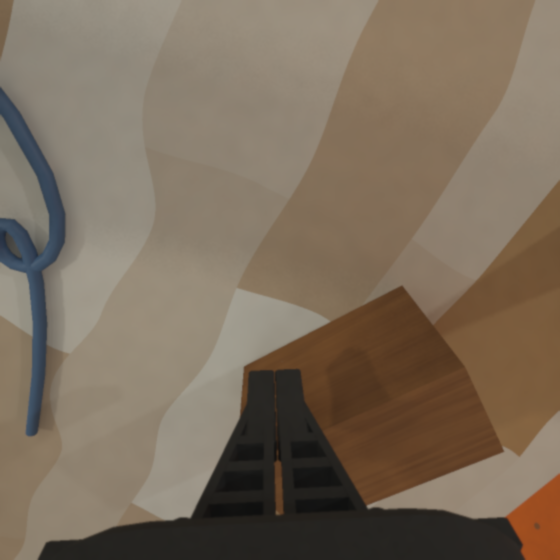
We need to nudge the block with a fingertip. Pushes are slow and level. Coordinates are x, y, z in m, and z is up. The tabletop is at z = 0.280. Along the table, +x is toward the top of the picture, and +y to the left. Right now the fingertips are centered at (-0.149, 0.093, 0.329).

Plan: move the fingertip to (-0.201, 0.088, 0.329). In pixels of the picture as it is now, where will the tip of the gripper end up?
(286, 475)

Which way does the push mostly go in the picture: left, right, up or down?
down

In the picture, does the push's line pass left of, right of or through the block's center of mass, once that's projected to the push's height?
Left of it

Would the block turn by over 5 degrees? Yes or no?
Yes

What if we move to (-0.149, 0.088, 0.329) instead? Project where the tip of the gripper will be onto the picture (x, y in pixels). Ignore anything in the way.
(288, 378)

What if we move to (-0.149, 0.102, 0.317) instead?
(249, 359)

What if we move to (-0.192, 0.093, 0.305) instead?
(274, 417)
